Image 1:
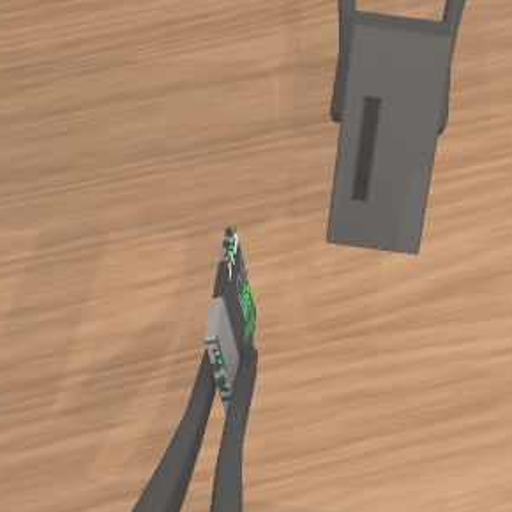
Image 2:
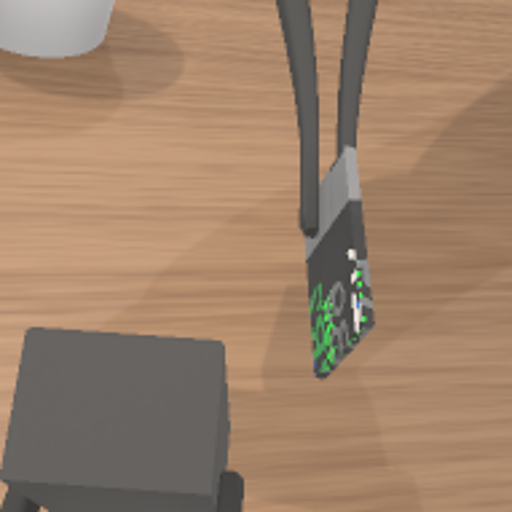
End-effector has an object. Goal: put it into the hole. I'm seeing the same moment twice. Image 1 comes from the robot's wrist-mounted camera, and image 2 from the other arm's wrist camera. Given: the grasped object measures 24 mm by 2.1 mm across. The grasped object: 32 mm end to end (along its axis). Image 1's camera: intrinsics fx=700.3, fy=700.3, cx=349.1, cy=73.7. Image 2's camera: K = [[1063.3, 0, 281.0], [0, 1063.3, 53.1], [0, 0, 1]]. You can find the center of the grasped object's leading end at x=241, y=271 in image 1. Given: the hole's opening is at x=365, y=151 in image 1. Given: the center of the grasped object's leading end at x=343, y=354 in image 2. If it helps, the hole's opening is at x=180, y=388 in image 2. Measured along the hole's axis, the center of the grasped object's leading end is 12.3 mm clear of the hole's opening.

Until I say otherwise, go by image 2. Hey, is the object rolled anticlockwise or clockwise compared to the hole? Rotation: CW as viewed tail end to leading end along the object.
Anticlockwise

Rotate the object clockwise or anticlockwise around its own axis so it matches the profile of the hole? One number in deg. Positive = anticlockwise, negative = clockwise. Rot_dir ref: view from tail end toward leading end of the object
-14

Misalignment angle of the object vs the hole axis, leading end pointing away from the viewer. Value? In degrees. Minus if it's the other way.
-7

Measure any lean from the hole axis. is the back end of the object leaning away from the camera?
yes

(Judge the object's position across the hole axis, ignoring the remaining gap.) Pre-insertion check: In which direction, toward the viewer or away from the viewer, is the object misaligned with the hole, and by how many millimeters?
Away from the viewer, 27.1 mm

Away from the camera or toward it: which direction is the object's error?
Away from the camera.

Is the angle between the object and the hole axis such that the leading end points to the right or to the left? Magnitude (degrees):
7 deg right

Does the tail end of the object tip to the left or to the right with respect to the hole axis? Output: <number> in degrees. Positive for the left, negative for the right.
7

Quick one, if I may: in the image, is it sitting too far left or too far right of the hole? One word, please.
right

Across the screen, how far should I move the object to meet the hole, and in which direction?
23.4 mm to the left

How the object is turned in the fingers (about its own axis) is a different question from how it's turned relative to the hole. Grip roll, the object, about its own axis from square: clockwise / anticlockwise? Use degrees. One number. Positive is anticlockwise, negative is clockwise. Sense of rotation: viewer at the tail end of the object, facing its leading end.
13

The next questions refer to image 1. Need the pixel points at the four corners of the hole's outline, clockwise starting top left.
x=365, y=97, x=379, y=99, x=365, y=202, x=351, y=200

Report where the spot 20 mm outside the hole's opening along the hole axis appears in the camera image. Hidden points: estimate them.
x=362, y=189

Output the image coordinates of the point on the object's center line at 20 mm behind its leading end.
x=231, y=340

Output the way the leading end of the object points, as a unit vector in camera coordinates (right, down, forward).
[-0.04, -0.40, 0.92]

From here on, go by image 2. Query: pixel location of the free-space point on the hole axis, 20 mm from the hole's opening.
x=196, y=244

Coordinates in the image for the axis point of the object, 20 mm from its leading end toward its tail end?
x=333, y=241

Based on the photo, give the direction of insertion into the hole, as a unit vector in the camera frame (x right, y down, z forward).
[-0.06, 0.87, -0.48]

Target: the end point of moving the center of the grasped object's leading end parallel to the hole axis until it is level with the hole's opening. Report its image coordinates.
x=340, y=434

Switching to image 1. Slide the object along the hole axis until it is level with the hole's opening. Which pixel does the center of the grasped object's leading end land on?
x=252, y=243

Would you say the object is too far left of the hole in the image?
Yes

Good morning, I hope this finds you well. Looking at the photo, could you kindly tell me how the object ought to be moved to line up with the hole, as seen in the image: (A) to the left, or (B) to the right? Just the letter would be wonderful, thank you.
B
